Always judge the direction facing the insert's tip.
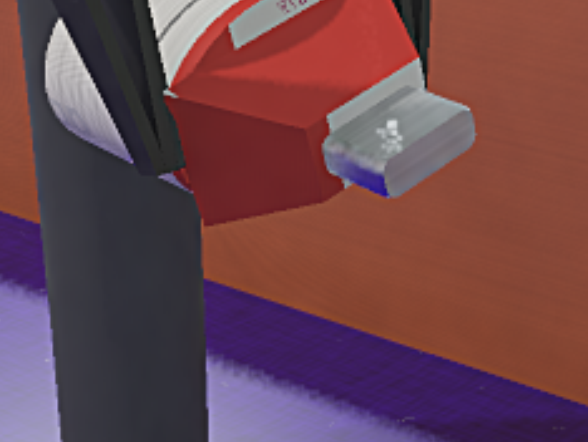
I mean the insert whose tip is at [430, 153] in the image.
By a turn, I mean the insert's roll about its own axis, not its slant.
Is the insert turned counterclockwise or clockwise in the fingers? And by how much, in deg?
Counterclockwise, 14°

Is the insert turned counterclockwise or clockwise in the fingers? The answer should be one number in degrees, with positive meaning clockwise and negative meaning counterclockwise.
-14
